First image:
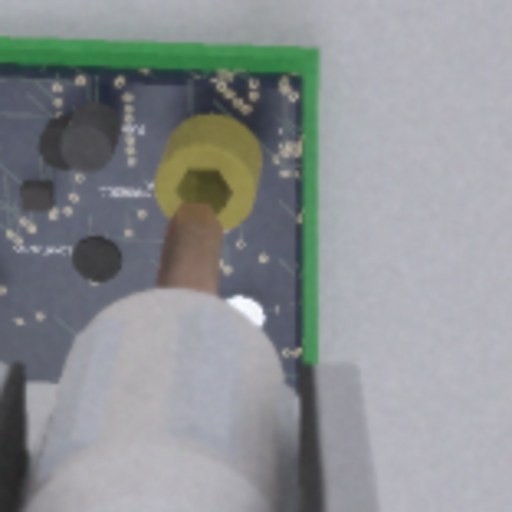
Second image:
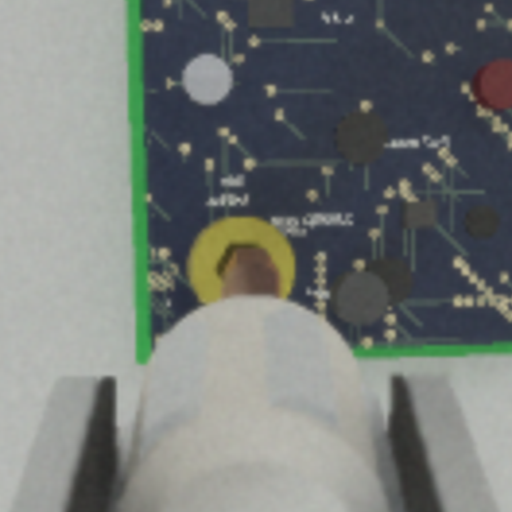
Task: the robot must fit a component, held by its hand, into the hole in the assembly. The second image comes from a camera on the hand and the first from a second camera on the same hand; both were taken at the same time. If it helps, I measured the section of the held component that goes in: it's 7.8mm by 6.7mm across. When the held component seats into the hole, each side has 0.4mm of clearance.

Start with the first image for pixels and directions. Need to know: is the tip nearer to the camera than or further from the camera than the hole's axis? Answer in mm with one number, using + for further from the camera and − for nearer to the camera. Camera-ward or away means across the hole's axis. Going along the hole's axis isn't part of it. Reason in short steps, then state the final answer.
Tip at (194, 225), hole at (204, 191)
Gap along the axis ≈ 9.7 mm
Pushed straight in, it lands at (204, 191)
Its miss has a component of 0.9 px nearer to the camera
Scale that way ≈ 6.0 px/mm
Offset = 0.9 / 6.0 = 0.2 mm
So: -0.2
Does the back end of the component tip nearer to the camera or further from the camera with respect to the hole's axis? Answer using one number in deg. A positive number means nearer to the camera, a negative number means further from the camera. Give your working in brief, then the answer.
Tip at (194, 225)
50 mm back along its center line: (176, 370)
If it were straight, that would be at (130, 455)
The difference has a component of 85.6 px nearer to the camera
At about 7.21 px/mm, that's 85.6 / 7.21 = 11.9 mm
Its back end leans asin(11.9 / 50) = 14° that way, so its tip points further from the camera
So: 14
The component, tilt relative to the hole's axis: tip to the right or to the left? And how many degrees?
3° left
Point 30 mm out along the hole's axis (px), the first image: (171, 308)
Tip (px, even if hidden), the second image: (251, 271)
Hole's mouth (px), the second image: (244, 268)
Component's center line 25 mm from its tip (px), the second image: (251, 322)
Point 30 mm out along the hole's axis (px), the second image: (269, 275)
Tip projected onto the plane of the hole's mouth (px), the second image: (244, 269)
